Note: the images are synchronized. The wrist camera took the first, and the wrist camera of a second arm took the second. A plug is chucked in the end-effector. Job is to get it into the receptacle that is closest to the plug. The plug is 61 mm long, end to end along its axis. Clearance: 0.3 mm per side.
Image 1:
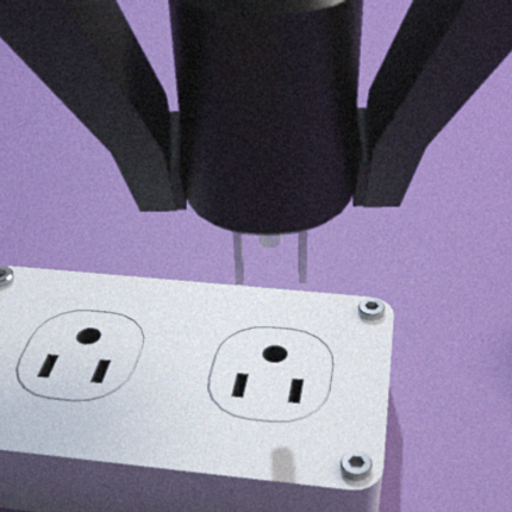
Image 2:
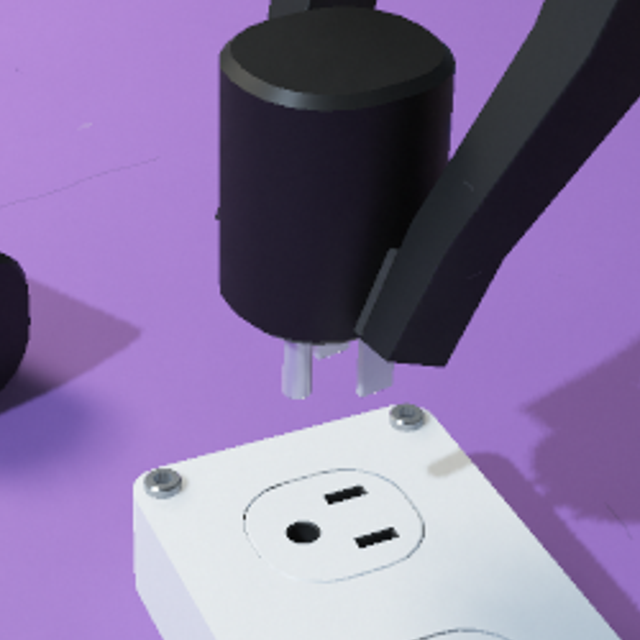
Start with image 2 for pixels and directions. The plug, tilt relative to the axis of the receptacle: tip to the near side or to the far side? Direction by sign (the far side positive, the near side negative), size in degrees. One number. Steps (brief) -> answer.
If it were straight, the plug would be seen about 54° from end-on
It's seen about 54° from end-on
Its upper end leans 54 - 54 = 0°
=> 0
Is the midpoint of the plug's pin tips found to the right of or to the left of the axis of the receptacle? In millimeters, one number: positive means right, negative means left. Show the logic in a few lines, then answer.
Tip at [327, 381], receptacle at [334, 523]
Gap along the axis ≈ 30.8 mm
Pushed straight in, it lands at [322, 527]
Its miss has a component of 11.7 px left
Scale that way ≈ 5.75 px/mm
Offset = 11.7 / 5.75 = 2.0 mm
=> -2.0
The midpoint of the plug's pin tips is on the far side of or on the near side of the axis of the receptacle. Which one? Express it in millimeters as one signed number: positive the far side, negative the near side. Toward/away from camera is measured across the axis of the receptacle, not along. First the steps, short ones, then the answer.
Image 2: tip at [327, 381], receptacle at [334, 523]
Image 1: tip at [270, 259], receptacle at [271, 371]
Let g be the gap along the axis, d the offset away from image 2's camera, and s the offset to the right in image 2
s ≈ -2.0 mm
In image 2 it looks 23.0 mm out along the axis: 0.77 g + 0.64 d = 23.0
In image 1 it looks 23.1 mm out along the axis: 0.7 g - 0.41 d - 0.58 s = 23.1
Solving: g = 30.7 mm, d = -1.0 mm
=> -1.0
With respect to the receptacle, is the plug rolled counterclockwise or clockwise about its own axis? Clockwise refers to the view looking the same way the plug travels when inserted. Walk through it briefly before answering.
Across its tip, its midline runs from [285, 397] to [367, 366]
Matched to the receptacle, that would run from [281, 393] to [371, 370]
So it's rolled about 9° counterclockwise
=> counterclockwise
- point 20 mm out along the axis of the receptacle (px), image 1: [269, 306]
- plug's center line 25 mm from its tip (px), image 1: [268, 154]
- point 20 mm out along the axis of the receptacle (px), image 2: [337, 431]
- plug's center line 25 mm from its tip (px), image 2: [331, 253]
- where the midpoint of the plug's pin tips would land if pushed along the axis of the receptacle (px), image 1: [272, 364]
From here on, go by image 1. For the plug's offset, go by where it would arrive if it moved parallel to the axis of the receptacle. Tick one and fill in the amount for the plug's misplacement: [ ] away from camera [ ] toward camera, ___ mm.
Away from camera, 2.2 mm
